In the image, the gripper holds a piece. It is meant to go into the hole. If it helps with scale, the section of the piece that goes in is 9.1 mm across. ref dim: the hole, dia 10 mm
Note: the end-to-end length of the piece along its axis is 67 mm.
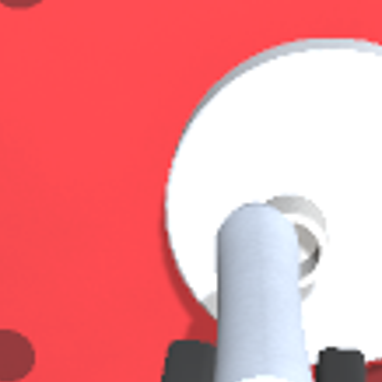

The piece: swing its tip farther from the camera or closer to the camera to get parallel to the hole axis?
closer
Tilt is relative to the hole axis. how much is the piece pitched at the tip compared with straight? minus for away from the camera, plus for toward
-2°
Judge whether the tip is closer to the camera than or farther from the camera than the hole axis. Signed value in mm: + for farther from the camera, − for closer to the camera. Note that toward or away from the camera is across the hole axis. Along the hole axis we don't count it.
-12
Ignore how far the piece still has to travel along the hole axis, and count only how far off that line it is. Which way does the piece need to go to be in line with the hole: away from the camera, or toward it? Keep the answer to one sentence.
It needs to go away from the camera.
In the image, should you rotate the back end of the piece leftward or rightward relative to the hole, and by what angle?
Leftward, 2°
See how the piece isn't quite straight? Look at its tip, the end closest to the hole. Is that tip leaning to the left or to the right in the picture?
Left
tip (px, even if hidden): x=256, y=228
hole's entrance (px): x=288, y=251
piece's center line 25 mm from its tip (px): x=258, y=287
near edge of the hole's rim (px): x=290, y=222
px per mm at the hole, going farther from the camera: 5.9
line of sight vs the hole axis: 20 deg
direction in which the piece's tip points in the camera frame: [-0.12, -0.37, 0.92]
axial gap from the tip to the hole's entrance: 24 mm
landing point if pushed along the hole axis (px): x=260, y=177
